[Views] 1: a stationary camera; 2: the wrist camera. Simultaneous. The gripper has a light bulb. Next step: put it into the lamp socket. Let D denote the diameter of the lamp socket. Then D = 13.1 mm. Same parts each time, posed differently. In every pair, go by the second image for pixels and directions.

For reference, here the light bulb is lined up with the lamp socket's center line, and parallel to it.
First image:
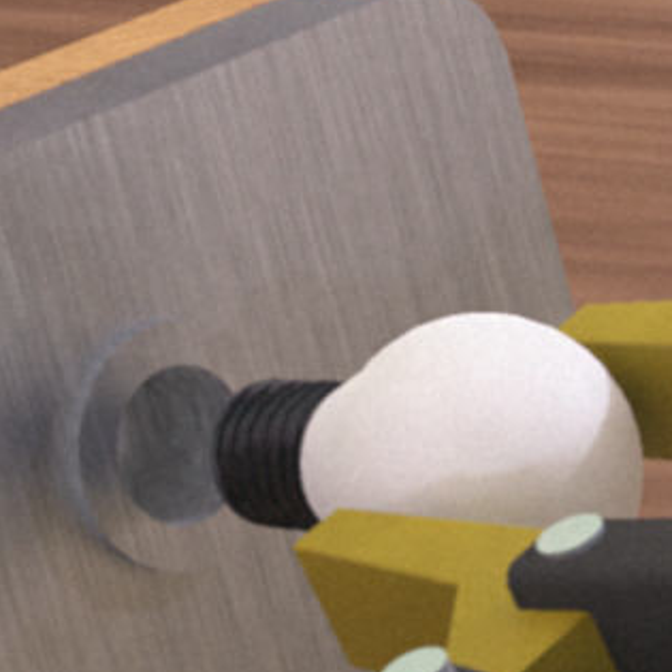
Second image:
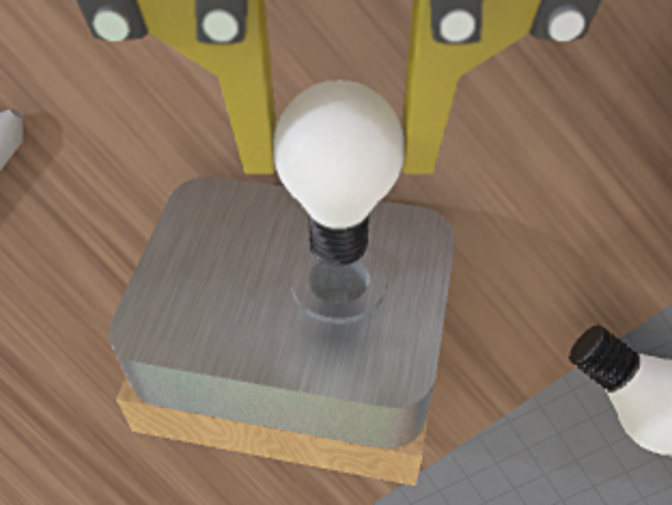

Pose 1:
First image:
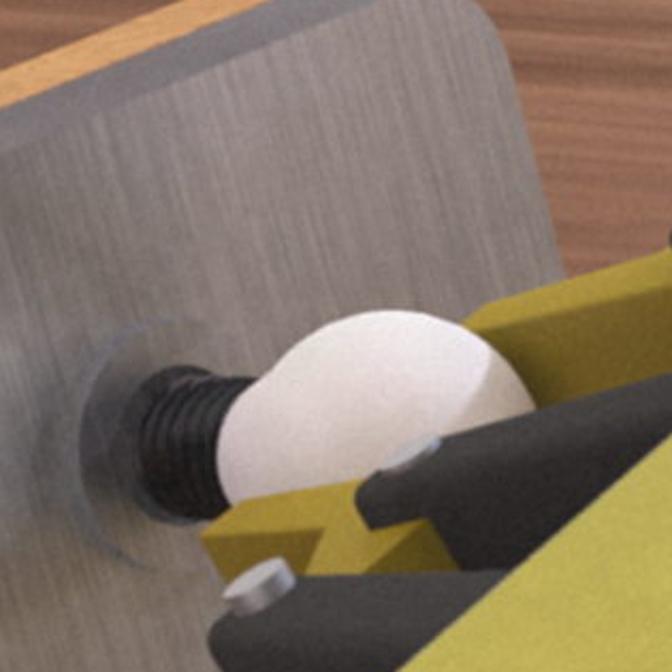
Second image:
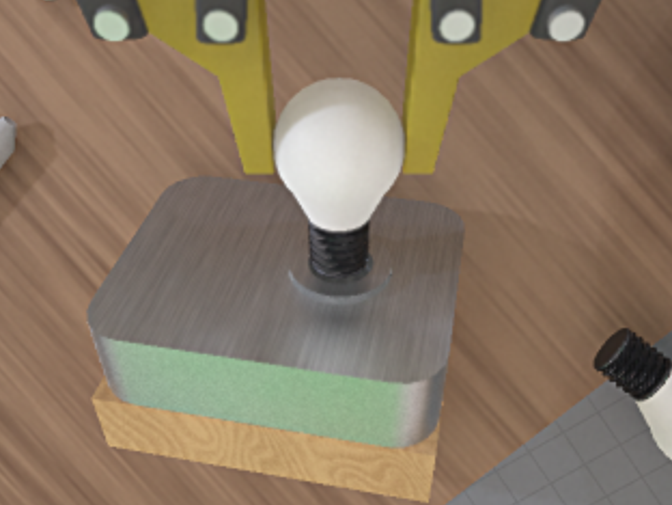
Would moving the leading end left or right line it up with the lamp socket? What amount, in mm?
0.3 mm right
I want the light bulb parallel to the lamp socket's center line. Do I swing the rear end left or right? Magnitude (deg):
0°
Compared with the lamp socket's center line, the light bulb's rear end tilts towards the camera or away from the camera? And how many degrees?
0°
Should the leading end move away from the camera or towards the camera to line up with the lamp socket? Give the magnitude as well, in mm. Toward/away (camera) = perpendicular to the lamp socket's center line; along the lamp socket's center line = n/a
0.3 mm towards
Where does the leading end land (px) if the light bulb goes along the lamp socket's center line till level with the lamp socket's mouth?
(338, 260)

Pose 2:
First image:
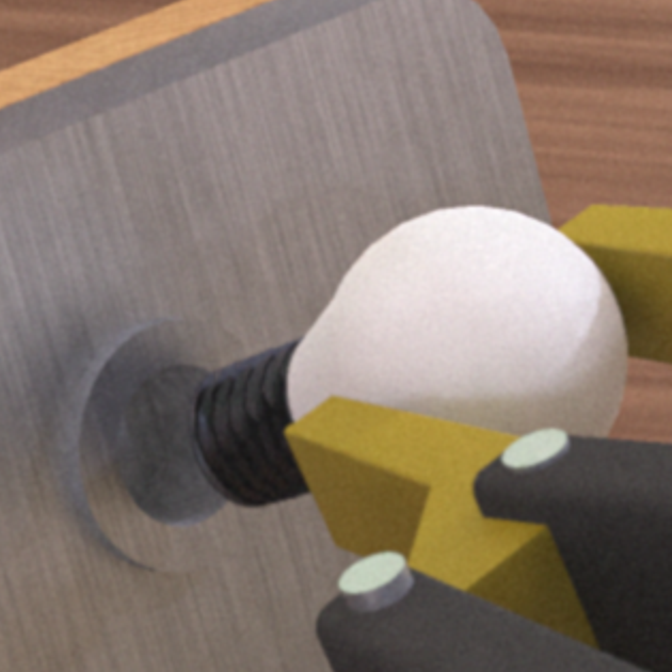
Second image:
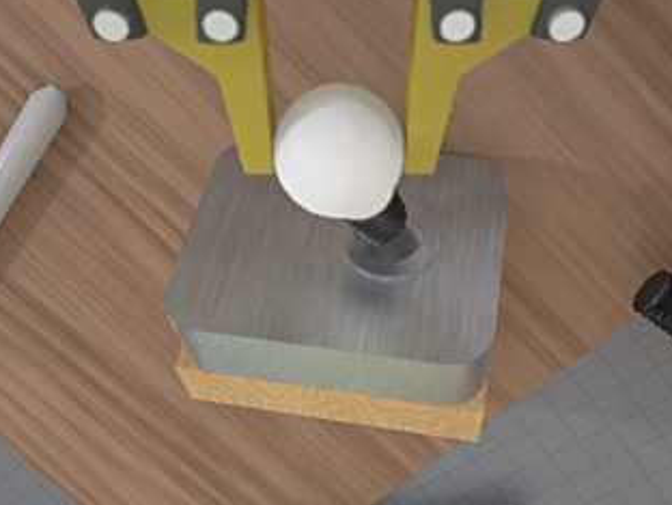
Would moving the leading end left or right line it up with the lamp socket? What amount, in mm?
2.0 mm right
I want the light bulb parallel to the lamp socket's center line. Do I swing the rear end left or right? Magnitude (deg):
15° right
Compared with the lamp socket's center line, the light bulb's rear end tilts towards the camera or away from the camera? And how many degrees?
10° towards
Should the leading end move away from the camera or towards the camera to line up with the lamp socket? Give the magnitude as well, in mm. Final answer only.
0.3 mm towards
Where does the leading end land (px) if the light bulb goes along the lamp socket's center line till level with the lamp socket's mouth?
(381, 235)
